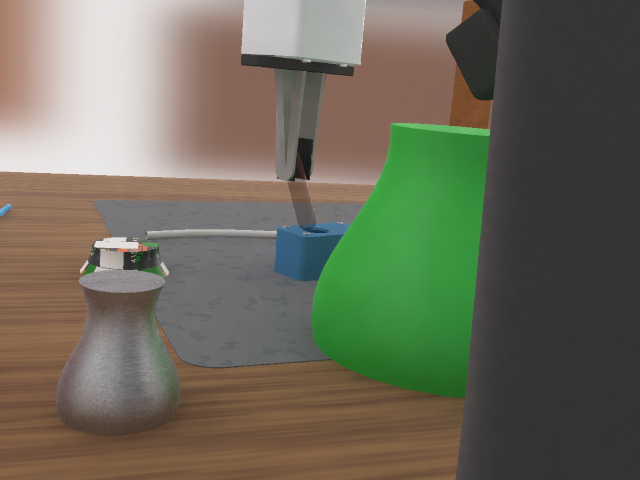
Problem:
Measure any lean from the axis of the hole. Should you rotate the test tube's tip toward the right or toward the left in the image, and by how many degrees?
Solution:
Toward the left, 18°
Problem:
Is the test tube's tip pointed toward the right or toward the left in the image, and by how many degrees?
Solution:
Toward the right, 18°
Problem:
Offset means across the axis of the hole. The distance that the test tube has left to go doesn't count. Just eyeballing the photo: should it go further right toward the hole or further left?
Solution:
It should go further right.
